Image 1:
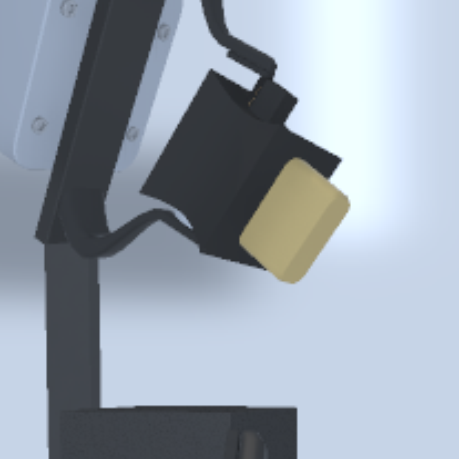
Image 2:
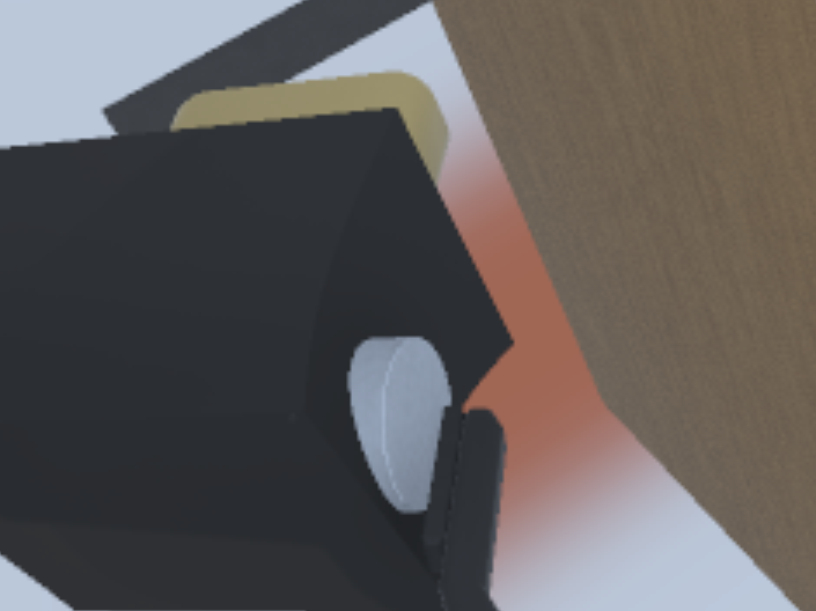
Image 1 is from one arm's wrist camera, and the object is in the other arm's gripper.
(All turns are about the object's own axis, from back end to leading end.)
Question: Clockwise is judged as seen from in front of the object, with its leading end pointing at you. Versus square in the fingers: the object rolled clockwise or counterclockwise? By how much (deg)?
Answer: clockwise, 11°
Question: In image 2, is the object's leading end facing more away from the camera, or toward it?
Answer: away
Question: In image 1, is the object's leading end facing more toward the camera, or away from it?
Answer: toward
